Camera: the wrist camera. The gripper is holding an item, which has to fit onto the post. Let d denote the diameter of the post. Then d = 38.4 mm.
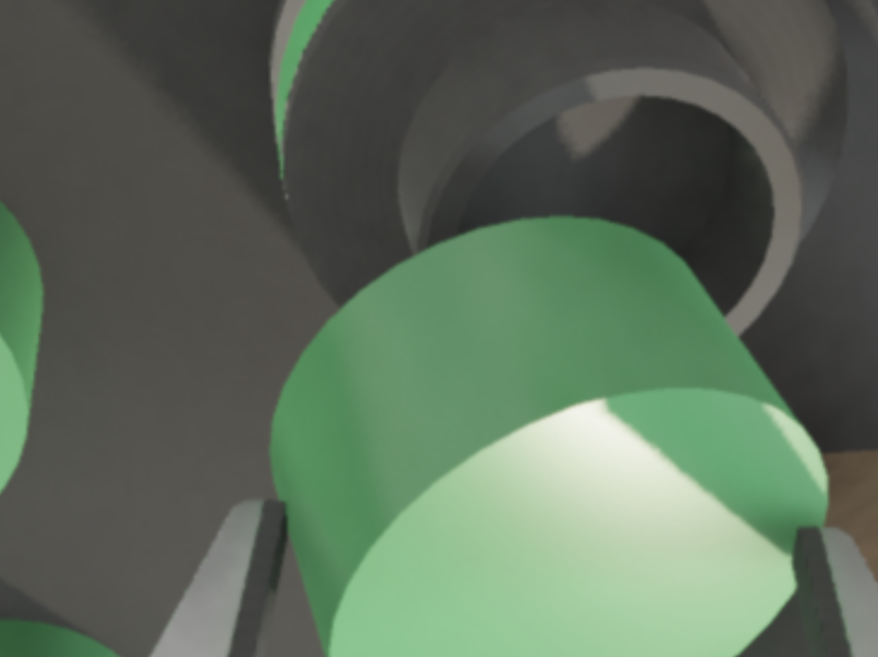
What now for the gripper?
Swing the item's rear end 6° left and 8° towards the camera, pivoting on its leading end. Move the item 15.9 mm right and 7.4 mm towards the camera. Then slide it straight on.
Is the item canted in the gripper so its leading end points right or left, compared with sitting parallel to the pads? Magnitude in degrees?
left, 21°
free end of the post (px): (617, 242)
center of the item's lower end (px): (499, 404)
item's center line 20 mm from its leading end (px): (580, 569)
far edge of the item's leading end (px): (555, 533)
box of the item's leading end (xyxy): [269, 216, 710, 566]
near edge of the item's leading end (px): (431, 245)
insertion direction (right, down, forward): [-0.19, -0.48, 0.86]
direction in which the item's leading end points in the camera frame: [-0.33, -0.54, 0.77]
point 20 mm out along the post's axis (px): (681, 372)
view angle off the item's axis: 49°
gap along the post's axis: 6.9 mm
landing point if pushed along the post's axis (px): (485, 358)
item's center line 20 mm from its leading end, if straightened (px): (547, 560)
